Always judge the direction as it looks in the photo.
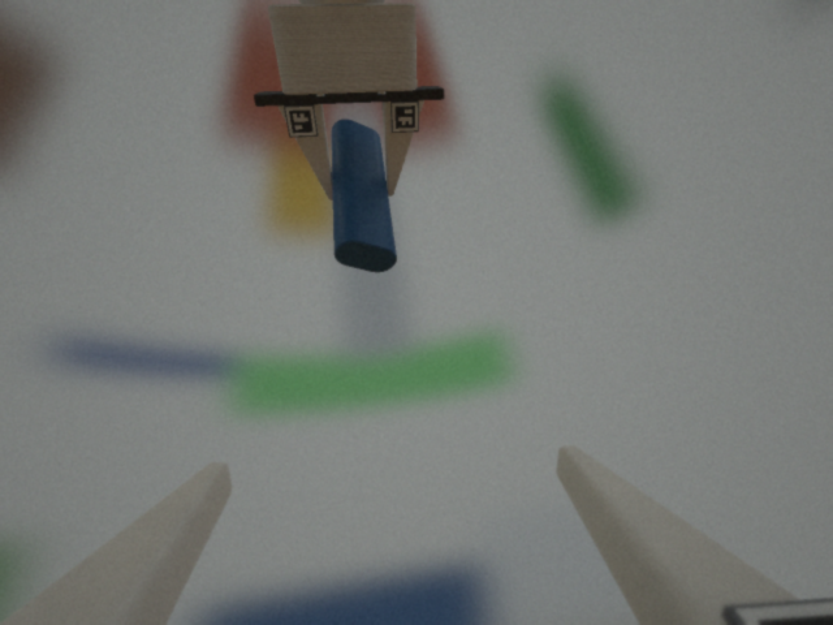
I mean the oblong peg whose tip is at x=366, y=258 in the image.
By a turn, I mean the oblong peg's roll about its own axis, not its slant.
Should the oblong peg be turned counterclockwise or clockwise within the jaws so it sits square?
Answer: counterclockwise
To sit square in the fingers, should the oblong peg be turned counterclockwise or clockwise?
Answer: counterclockwise
